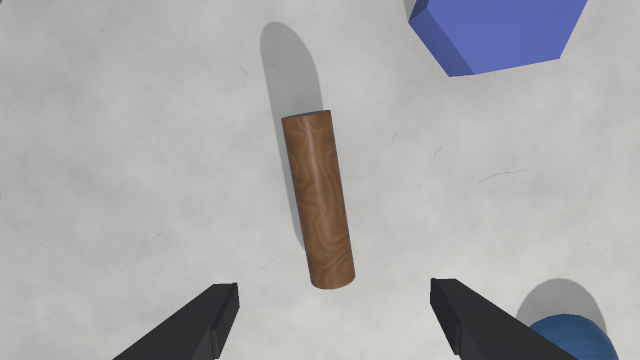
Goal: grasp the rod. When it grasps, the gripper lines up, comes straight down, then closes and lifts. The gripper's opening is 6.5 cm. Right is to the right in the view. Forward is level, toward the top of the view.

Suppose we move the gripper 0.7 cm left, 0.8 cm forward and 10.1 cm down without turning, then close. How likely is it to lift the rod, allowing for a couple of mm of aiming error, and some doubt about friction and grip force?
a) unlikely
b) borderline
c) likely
a
